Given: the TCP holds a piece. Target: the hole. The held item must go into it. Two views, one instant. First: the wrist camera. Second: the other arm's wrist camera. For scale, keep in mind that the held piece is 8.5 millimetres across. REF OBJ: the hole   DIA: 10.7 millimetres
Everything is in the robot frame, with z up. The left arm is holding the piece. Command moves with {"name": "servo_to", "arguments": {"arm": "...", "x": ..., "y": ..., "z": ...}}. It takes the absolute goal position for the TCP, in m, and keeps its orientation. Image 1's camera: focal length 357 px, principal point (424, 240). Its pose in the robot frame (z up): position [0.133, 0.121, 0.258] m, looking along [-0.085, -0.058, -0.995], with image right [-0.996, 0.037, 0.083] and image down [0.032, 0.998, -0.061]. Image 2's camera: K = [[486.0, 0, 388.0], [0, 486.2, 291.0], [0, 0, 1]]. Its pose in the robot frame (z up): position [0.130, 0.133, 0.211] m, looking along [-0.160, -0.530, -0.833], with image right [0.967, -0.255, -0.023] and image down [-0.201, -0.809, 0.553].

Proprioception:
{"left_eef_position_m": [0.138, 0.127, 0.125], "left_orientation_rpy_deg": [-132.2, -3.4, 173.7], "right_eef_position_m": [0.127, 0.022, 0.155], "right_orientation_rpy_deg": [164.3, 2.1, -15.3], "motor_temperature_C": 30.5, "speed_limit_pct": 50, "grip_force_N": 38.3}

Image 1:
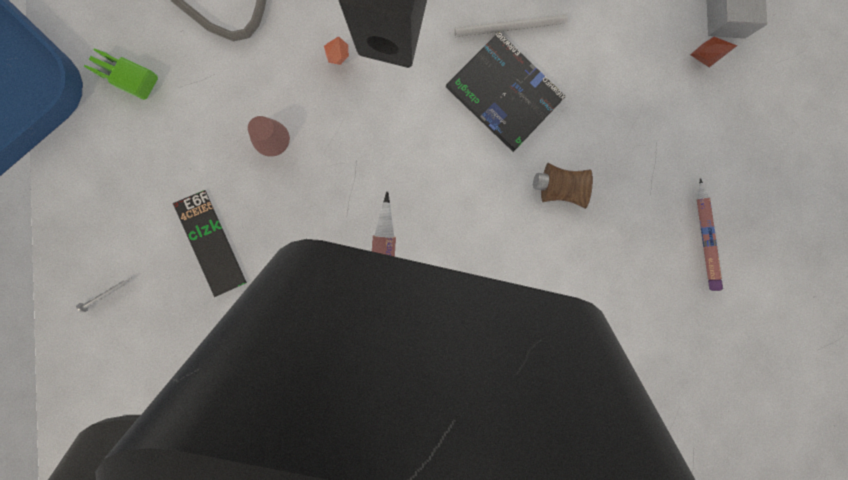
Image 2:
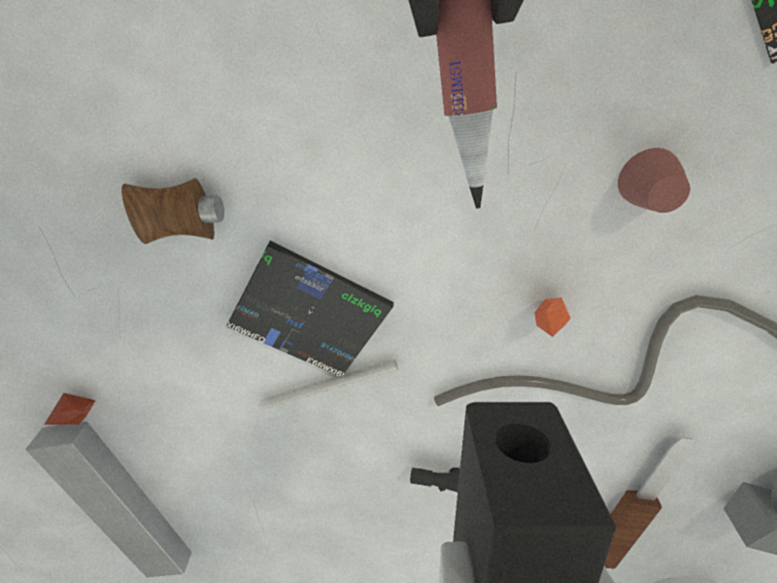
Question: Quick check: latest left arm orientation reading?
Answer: [-132.2, -3.4, 173.7]

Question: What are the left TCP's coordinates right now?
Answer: [0.138, 0.127, 0.125]

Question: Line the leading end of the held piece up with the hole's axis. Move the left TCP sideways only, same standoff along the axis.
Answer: {"name": "servo_to", "arguments": {"arm": "left", "x": 0.149, "y": 0.125, "z": 0.135}}
